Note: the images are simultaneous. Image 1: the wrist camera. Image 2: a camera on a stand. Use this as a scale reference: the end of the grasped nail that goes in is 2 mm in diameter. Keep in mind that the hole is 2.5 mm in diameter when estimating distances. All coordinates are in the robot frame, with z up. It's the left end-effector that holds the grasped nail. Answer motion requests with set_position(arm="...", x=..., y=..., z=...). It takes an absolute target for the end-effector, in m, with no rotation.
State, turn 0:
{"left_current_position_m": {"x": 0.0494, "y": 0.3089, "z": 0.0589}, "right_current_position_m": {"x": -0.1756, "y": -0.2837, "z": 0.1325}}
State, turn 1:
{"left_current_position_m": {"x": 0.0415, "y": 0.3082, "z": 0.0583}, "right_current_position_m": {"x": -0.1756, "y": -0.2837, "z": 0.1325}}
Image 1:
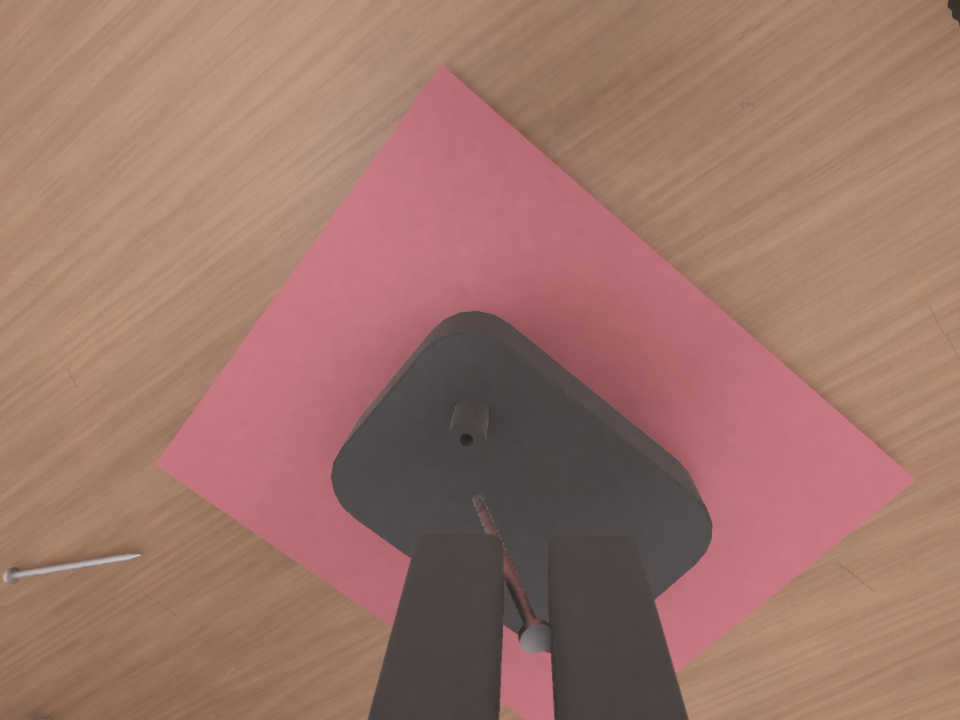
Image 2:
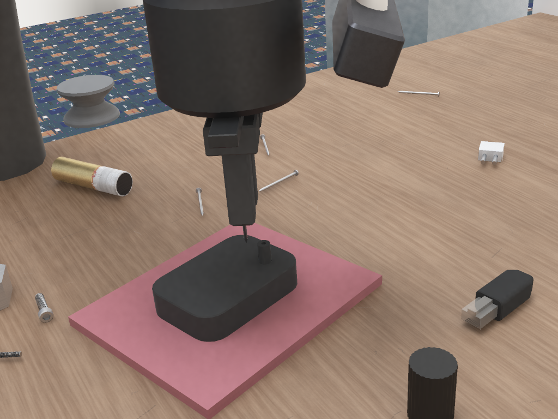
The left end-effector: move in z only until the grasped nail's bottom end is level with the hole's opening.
set_position(arm="left", x=0.0415, y=0.3082, z=0.0565)

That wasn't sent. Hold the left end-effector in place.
set_position(arm="left", x=0.0415, y=0.3082, z=0.0583)
